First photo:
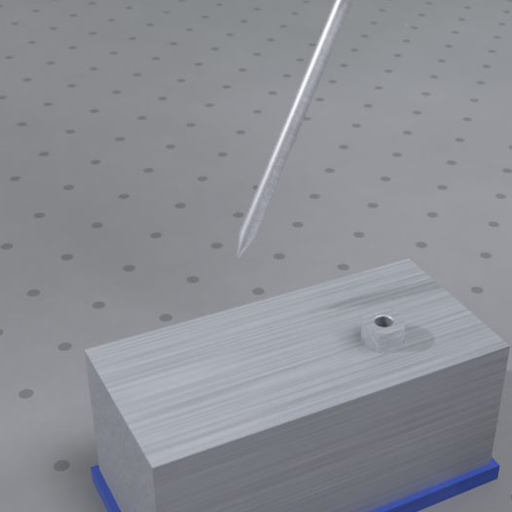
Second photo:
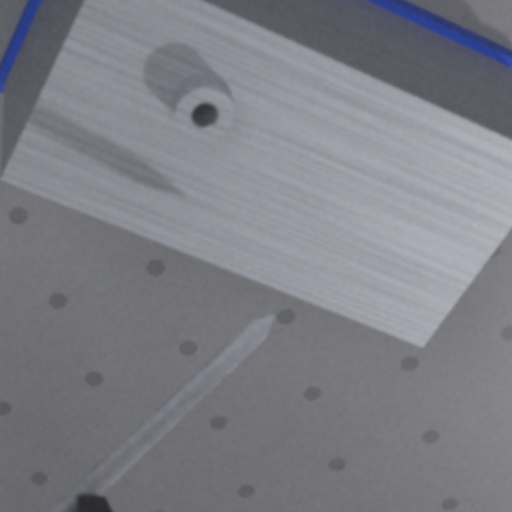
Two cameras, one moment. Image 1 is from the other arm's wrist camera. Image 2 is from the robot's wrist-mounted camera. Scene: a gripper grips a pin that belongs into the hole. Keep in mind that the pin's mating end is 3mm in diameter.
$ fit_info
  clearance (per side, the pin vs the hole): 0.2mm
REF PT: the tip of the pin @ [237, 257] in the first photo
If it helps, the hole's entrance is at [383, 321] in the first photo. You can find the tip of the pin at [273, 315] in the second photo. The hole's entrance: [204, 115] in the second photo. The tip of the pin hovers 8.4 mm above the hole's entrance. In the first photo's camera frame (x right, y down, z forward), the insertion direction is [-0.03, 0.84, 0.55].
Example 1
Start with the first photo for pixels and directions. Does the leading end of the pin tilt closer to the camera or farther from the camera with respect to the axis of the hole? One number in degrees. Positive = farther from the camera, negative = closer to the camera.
-28
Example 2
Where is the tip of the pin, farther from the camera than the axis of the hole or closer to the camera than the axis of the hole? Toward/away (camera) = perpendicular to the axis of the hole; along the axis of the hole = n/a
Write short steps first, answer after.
The first photo: leading end at [237, 257], hole at [383, 321]
The second photo: leading end at [273, 315], hole at [204, 115]
Let g be the gap along the axis, d the offset away from the first photo's camera, and s the offset to the right in the first photo
s ≈ -26.6 mm
In the first photo it looks 9.2 mm out along the axis: 0.82 g + 0.58 d + 0.05 s = 9.2
In the second photo it looks 4.6 mm across the axis (right is positive): -0.92 d - 0.4 s = 4.6
Solving: g = 8.2 mm, d = 6.6 mm
Answer: farther
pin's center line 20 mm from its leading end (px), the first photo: [280, 154]
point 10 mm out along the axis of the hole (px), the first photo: [387, 274]
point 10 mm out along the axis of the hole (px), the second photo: [211, 153]
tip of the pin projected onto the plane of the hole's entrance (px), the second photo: [266, 282]
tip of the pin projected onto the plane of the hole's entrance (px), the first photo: [238, 296]
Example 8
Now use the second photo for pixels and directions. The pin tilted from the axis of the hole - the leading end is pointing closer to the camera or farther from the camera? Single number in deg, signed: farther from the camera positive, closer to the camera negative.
11
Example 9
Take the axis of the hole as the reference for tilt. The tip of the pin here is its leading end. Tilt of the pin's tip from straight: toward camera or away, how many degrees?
Away, 11°
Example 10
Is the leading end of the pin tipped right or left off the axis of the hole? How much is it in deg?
33° right
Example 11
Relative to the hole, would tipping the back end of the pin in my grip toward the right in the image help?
Yes
